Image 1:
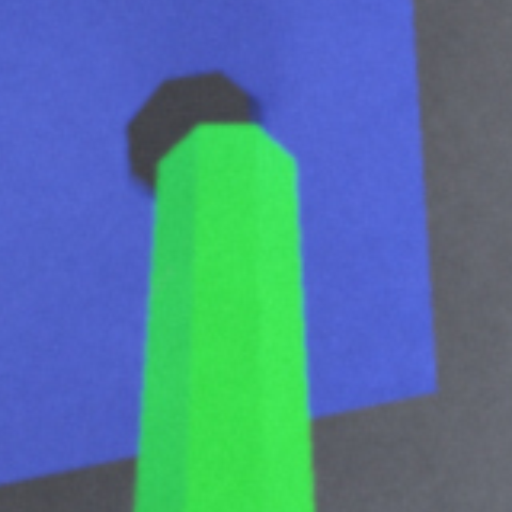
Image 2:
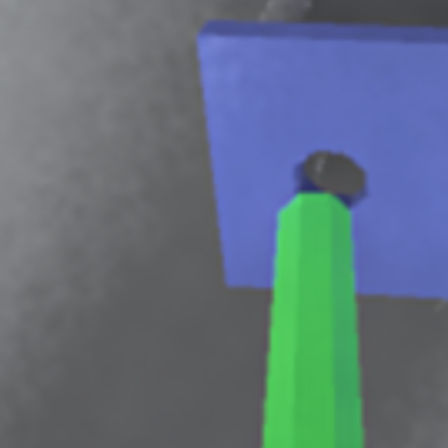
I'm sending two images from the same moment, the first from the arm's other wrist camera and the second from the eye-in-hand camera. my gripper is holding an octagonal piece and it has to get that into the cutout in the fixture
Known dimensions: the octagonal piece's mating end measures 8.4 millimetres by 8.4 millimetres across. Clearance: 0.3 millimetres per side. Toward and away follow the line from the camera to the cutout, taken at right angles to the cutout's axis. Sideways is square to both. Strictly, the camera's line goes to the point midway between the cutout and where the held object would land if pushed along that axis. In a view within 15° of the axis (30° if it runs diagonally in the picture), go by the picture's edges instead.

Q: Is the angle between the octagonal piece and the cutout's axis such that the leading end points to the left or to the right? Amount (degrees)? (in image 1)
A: 13 degrees right
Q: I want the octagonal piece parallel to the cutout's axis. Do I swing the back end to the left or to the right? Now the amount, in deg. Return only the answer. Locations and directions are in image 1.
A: 13 degrees right
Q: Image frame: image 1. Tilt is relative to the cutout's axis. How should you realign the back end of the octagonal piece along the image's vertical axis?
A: Tilt it up
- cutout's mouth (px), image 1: (197, 143)
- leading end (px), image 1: (226, 184)
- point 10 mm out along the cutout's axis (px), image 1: (232, 190)
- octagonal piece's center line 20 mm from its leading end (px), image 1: (225, 359)
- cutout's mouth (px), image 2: (330, 183)
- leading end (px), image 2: (314, 224)
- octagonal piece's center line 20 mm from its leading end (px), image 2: (314, 314)
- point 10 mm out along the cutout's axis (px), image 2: (311, 230)
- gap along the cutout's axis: 8.8 mm
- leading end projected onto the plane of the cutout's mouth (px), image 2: (331, 183)
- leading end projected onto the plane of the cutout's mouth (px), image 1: (196, 143)
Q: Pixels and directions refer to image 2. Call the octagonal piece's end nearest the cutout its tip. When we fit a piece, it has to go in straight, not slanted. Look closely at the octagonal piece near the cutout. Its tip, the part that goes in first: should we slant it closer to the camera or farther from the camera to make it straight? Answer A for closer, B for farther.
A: A
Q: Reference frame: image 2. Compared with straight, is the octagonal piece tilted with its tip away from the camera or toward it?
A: It's tilted with its tip away from the camera.
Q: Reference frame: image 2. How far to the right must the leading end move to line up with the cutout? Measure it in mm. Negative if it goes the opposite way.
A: -0.1
